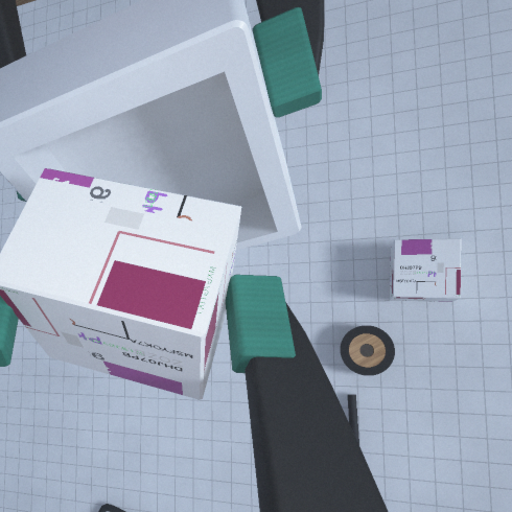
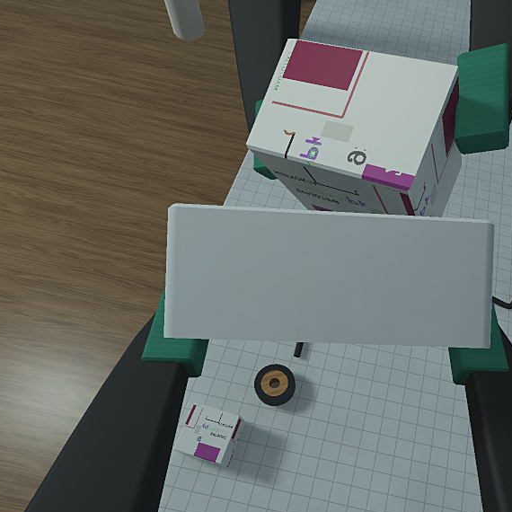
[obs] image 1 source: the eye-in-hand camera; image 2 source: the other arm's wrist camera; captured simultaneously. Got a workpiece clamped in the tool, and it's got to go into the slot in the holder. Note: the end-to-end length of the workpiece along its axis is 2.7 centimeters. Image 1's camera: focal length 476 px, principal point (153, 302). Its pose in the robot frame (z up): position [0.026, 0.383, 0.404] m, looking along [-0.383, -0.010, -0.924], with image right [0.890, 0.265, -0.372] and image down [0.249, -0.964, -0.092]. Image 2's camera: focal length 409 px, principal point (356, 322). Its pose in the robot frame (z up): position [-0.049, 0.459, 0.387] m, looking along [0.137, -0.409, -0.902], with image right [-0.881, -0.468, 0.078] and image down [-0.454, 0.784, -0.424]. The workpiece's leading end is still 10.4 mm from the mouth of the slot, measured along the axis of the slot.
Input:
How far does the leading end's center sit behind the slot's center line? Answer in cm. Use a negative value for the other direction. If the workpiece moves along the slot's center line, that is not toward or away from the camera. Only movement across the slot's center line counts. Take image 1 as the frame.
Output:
0.36
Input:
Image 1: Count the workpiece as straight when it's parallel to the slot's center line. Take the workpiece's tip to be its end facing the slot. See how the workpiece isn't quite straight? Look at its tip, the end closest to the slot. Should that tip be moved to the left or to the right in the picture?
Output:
Left
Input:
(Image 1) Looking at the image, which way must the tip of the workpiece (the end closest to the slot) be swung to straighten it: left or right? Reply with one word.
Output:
left
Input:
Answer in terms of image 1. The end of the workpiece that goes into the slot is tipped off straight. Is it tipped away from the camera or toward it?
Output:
toward
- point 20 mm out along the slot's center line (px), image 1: (157, 266)
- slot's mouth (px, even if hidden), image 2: (334, 243)
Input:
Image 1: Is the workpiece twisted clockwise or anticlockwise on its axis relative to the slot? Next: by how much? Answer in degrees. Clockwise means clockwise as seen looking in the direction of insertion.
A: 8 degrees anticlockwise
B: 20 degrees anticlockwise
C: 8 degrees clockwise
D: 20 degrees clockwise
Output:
D
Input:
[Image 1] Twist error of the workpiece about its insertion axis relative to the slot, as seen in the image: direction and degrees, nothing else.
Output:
clockwise 20°
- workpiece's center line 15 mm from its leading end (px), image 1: (127, 299)
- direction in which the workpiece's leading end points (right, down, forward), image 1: [0.30, -0.86, 0.41]
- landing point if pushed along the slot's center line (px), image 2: (346, 246)
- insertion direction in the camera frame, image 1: [0.00, -0.83, 0.55]
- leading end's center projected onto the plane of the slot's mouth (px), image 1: (149, 208)
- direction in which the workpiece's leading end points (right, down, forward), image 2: [-0.36, 0.93, -0.02]
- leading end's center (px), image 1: (148, 242)
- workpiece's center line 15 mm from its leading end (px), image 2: (369, 150)
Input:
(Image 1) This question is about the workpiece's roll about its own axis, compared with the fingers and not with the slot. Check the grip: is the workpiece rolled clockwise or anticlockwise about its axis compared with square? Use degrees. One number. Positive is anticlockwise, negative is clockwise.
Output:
9
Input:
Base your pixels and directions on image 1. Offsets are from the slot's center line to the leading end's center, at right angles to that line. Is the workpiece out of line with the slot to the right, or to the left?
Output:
left
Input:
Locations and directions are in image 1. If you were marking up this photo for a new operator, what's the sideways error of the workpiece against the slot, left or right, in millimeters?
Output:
Left, 1.9 mm
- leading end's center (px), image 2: (348, 204)
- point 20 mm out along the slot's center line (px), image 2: (337, 162)
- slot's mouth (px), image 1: (157, 197)
